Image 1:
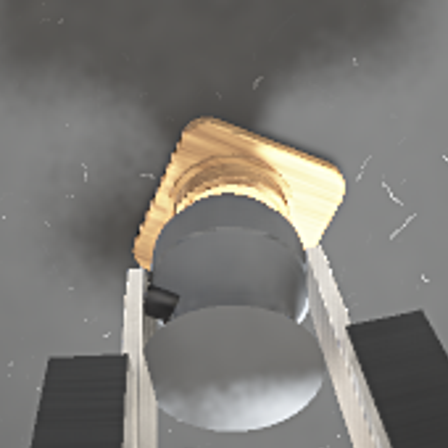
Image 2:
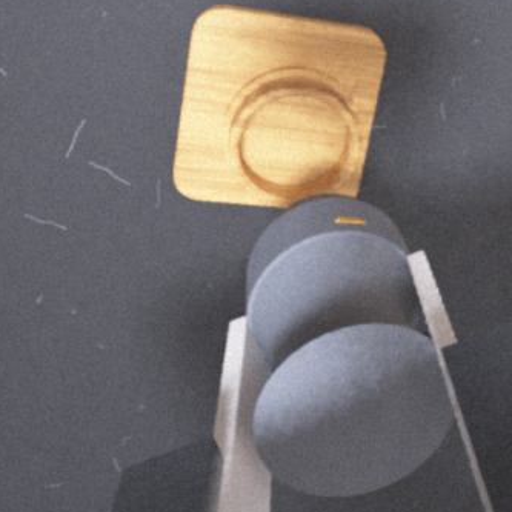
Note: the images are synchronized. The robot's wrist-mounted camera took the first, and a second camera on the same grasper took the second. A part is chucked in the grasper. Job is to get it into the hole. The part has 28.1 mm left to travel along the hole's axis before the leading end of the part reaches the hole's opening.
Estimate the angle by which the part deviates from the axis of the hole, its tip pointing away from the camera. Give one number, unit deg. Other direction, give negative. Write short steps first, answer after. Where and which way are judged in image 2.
If it were straight, the part would be seen about 34° from end-on
It's seen about 34° from end-on
Its tail end leans 34 - 34 = 0°
Answer: 0
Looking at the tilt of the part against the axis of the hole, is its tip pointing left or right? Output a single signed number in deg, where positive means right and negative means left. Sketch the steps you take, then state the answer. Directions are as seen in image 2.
Tip at (323, 247)
30 mm back along its center line: (343, 337)
If it were straight, that would be at (340, 338)
The difference has a component of 2.8 px right
At about 5.27 px/mm, that's 2.8 / 5.27 = 0.5 mm
Its tail end leans asin(0.5 / 30) = 1° that way, so its tip points left
Answer: -1
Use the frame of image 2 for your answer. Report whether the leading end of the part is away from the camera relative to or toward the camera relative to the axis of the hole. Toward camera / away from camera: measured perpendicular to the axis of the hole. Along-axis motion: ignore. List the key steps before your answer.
Image 2: tip at (323, 247), hole at (295, 149)
Image 1: tip at (228, 242), hole at (231, 231)
Let g be the gap along the axis, d the offset away from image 2's camera, and s the offset to the right in image 2
s ≈ 3.2 mm
In image 2 it looks 24.0 mm out along the axis: 0.43 g + 0.9 d - 0.02 s = 24.0
In image 1 it looks 2.9 mm out along the axis: 0.52 g - 0.84 d - 0.13 s = 2.9
Solving: g = 28.0 mm, d = 13.4 mm
Answer: Away
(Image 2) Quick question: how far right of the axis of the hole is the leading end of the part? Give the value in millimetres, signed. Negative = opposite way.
3.2
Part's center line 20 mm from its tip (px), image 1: (229, 289)
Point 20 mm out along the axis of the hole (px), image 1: (234, 268)
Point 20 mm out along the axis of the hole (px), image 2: (300, 184)
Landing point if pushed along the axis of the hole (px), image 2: (313, 190)
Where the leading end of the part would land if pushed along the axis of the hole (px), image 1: (225, 191)
